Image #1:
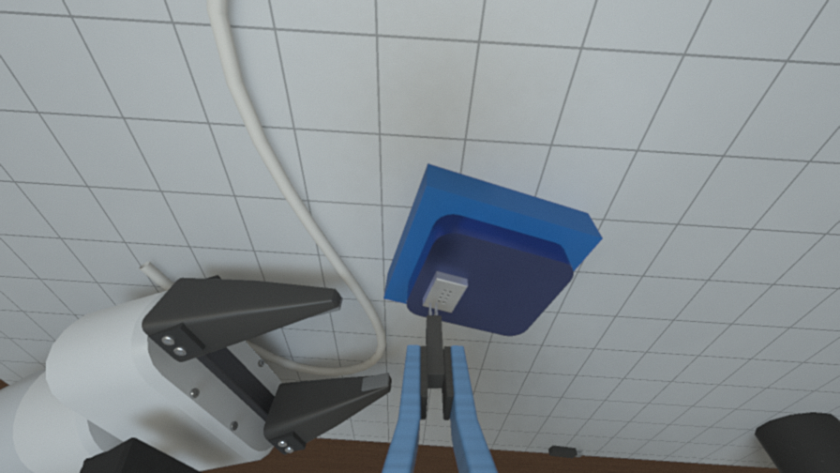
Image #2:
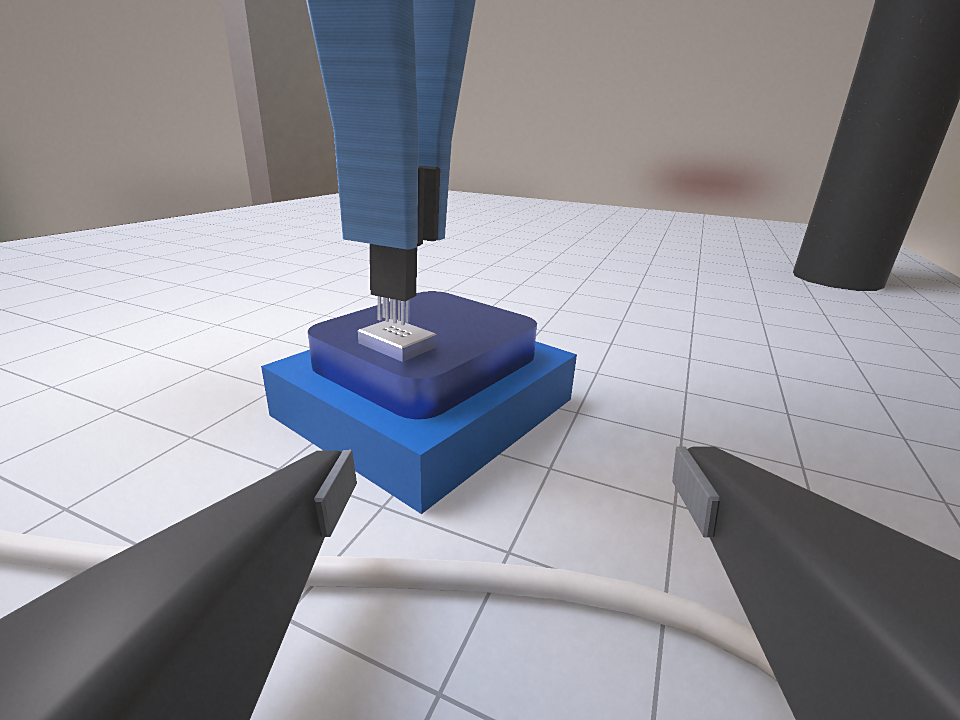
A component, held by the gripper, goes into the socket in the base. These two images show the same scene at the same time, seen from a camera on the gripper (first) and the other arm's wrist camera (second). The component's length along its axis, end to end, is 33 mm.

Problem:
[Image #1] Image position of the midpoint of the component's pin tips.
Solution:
(432, 308)
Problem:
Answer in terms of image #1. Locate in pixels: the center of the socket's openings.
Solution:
(444, 296)
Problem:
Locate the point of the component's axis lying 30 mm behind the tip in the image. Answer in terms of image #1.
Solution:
(435, 374)
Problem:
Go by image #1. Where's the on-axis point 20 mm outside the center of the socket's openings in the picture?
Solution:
(445, 335)
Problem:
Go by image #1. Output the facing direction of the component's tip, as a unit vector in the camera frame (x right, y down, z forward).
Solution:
[0.00, -0.65, 0.76]
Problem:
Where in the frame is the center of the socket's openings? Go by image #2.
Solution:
(397, 331)
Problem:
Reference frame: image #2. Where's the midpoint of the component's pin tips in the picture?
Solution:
(393, 321)
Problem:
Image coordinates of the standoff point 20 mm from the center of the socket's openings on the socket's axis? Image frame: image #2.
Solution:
(394, 265)
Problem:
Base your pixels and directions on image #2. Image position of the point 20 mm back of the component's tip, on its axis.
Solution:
(393, 250)
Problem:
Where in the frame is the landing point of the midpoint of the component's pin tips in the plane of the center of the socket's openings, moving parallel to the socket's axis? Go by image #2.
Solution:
(394, 338)
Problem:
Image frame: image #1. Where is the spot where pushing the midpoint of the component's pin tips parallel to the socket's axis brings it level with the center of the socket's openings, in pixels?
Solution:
(433, 299)
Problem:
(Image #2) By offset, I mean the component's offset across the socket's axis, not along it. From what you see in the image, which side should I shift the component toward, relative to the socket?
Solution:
The right
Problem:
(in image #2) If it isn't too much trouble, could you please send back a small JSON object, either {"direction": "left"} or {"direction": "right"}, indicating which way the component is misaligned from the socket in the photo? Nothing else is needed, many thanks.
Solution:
{"direction": "left"}
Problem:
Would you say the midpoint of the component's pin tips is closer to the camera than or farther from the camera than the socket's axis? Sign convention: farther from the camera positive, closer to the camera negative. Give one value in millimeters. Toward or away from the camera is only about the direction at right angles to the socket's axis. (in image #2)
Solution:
-5.3
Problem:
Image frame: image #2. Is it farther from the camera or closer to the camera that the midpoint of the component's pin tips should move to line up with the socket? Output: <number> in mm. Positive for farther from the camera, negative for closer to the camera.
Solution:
5.3
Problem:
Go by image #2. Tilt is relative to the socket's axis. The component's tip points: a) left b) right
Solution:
a
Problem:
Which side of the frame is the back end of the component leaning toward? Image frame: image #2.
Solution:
Right
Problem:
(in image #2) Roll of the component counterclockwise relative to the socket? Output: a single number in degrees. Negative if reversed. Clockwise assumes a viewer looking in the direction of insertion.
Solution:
16
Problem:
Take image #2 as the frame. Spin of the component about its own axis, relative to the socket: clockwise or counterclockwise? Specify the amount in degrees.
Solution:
Counterclockwise, 16 degrees
